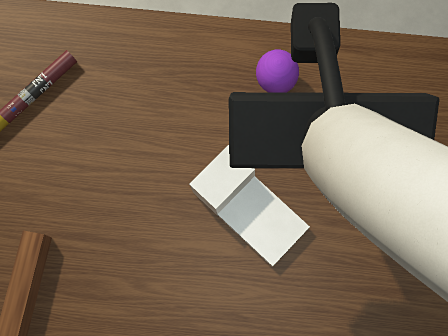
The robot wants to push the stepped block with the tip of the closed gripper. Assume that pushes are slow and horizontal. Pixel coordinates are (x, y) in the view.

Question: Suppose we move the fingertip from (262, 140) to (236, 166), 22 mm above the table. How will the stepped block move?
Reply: It slides, and turns counterclockwise by about 15° (seen from above).
